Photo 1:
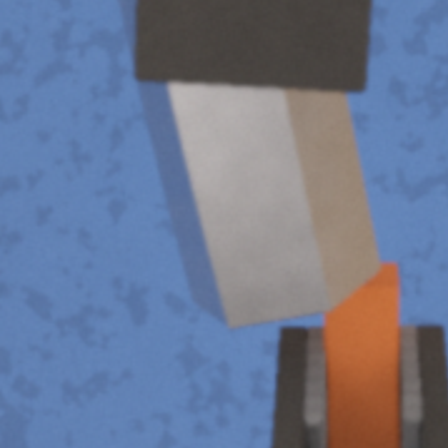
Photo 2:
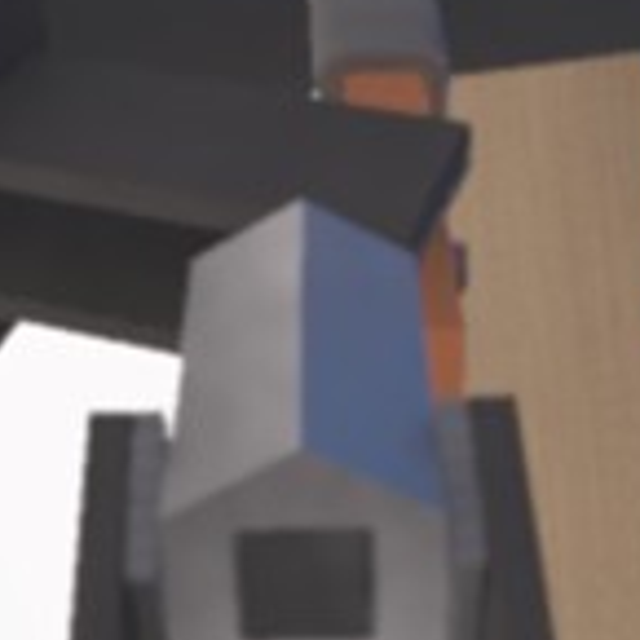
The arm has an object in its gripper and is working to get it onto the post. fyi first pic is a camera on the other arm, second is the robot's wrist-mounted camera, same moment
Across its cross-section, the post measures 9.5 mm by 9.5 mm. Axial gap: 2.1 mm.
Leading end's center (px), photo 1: x=286, y=288
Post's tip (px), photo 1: x=361, y=274
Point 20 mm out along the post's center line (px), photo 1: x=359, y=121
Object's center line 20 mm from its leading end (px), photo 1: x=248, y=124
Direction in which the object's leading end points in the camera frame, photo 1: [0.18, 0.94, 0.28]
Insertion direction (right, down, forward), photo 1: [0.00, 0.97, 0.26]
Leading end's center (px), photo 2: x=305, y=313
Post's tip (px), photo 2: x=415, y=369
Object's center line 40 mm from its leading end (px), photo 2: x=305, y=569
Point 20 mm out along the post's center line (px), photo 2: x=432, y=515
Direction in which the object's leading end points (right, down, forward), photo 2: [-0.02, -0.40, 0.92]
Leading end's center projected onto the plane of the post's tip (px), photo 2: x=304, y=299
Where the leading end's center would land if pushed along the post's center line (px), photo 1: x=287, y=304
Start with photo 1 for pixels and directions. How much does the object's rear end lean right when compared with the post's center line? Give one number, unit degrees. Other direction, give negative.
-10
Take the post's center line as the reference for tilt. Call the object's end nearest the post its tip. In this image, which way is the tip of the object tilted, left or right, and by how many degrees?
Right, 10 degrees
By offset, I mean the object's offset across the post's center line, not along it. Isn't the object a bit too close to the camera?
Yes
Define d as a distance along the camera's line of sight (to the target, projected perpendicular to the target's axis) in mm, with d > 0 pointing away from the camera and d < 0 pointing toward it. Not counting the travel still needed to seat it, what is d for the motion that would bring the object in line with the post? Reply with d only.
10.0
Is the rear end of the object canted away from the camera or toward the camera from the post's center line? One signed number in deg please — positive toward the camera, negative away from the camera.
1
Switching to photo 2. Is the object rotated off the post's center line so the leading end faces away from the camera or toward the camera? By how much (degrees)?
Away, 10°
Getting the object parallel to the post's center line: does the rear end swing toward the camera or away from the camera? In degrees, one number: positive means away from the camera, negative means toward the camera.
10
